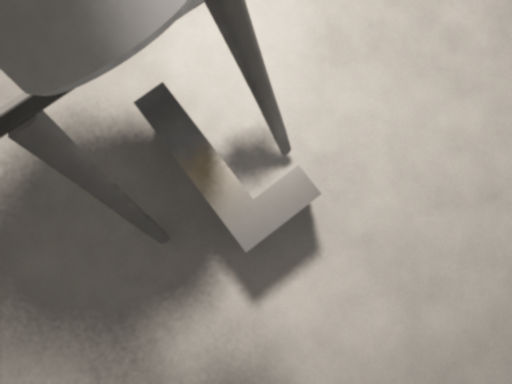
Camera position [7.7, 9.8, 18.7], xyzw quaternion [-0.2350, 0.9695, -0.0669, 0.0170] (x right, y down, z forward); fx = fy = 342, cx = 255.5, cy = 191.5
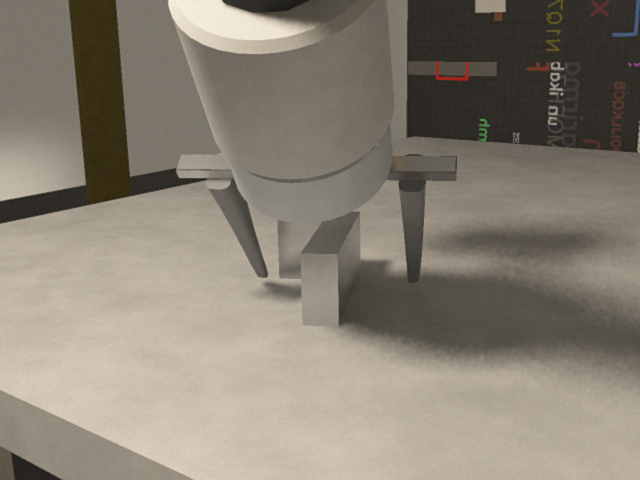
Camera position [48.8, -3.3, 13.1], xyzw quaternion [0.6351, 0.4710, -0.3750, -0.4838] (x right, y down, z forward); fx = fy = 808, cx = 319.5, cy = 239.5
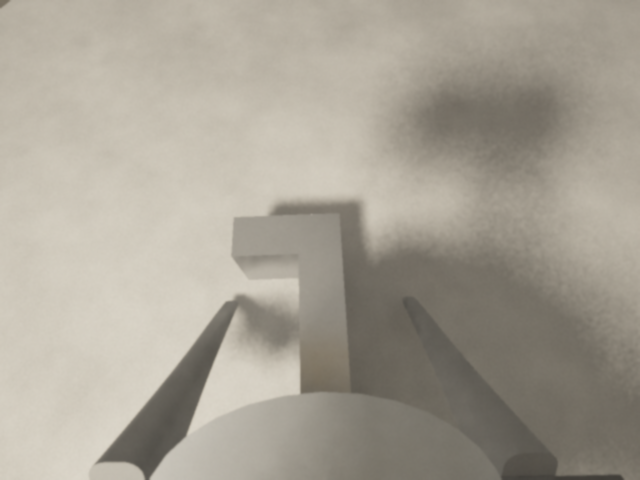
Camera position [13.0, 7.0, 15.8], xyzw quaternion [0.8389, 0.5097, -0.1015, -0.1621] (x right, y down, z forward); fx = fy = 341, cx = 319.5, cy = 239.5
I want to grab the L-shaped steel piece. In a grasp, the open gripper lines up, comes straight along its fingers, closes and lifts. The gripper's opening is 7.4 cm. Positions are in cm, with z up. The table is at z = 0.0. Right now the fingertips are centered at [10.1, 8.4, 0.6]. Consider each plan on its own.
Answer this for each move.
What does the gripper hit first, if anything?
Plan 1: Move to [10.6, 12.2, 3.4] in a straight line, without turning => The L-shaped steel piece
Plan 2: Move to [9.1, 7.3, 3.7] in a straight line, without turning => Nothing
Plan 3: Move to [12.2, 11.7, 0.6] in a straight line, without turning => The L-shaped steel piece
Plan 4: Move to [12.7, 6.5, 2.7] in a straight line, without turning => Nothing
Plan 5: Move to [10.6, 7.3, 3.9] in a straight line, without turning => Nothing
